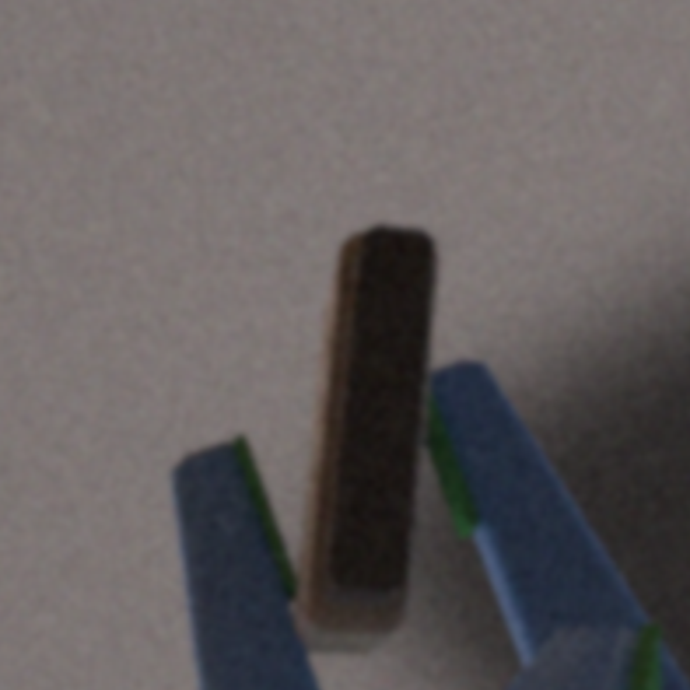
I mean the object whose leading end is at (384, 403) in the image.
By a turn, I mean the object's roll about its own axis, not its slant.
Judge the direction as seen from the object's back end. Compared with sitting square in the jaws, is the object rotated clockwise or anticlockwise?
anticlockwise

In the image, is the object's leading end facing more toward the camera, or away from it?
toward
